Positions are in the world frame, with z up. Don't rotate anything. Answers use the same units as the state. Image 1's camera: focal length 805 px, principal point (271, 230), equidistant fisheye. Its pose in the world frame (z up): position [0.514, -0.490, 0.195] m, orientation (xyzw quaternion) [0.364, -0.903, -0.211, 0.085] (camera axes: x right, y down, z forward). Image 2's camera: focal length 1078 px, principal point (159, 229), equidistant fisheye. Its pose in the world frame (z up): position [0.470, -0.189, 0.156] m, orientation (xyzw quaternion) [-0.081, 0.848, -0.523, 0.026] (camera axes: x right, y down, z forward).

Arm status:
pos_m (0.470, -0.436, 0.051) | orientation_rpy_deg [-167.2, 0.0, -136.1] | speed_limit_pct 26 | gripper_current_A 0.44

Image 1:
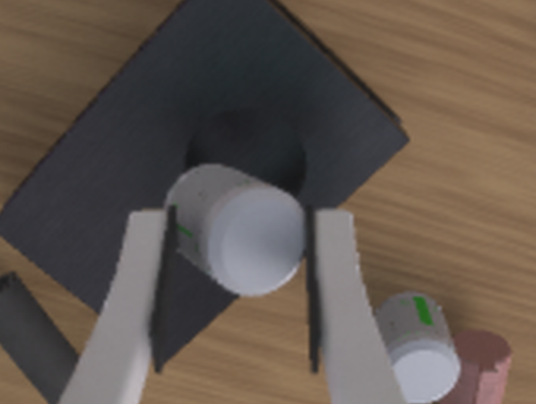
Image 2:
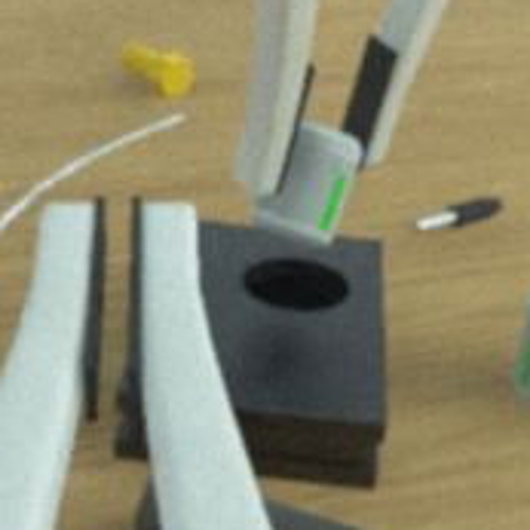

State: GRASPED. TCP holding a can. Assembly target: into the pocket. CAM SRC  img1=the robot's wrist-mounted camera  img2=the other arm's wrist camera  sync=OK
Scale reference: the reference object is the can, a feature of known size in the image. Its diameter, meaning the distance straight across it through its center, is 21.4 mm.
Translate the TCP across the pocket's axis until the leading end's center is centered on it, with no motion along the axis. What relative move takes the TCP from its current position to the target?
(-0.004, -0.008, 0.000)
